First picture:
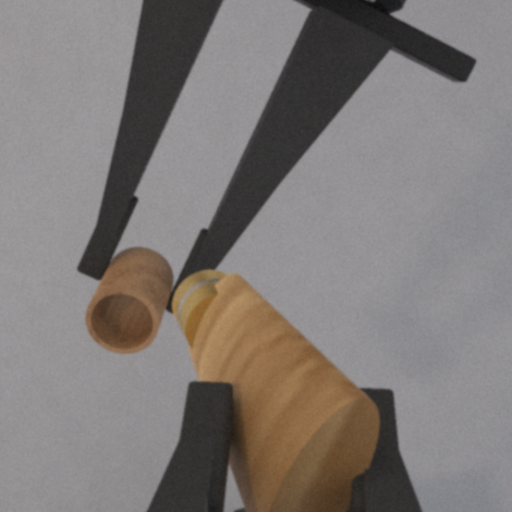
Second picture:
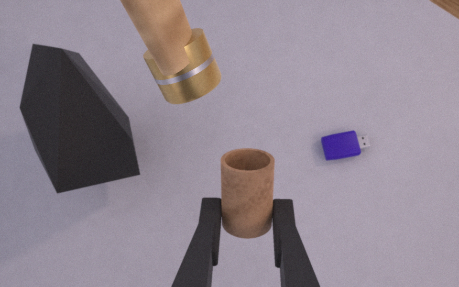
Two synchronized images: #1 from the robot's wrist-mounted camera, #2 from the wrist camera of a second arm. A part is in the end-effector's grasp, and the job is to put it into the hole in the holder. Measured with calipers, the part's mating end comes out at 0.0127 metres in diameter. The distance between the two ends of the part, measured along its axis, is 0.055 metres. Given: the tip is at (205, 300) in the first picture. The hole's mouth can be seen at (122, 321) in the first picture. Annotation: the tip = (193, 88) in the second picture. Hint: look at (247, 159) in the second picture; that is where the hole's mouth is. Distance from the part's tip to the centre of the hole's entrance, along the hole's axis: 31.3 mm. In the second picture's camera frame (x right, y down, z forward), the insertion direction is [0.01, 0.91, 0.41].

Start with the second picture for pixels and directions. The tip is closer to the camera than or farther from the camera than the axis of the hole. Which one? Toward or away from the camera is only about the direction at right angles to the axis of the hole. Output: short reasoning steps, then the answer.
The second picture: tip at (193, 88), hole at (247, 159)
The first picture: tip at (205, 300), hole at (122, 321)
Let g be the gap along the axis, d the offset away from the second picture's camera, and s the offset to the right in the second picture
s ≈ -13.1 mm
In the second picture it looks 14.6 mm out along the axis: 0.89 g + 0.45 d + 0.03 s = 14.6
In the first picture it looks -9.2 mm out along the axis: 0.51 g + 0.86 d + 0.02 s = -9.2
Solving: g = 31.6 mm, d = -29.1 mm
Answer: closer
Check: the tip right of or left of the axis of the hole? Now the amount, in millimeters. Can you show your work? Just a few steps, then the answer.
Tip at (193, 88), hole at (247, 159)
Gap along the axis ≈ 31.3 mm
Pushed straight in, it lands at (200, 214)
Its miss has a component of 47.4 px left
Scale that way ≈ 3.62 px/mm
Offset = 47.4 / 3.62 = 13.1 mm
Answer: 13.1 mm left
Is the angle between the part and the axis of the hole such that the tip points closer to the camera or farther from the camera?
farther
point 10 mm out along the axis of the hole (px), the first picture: (112, 343)
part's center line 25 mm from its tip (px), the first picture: (247, 369)
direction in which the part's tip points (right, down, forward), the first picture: [-0.32, -0.40, 0.86]
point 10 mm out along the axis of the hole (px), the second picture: (247, 129)
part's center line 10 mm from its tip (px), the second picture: (173, 43)
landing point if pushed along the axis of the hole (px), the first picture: (221, 235)
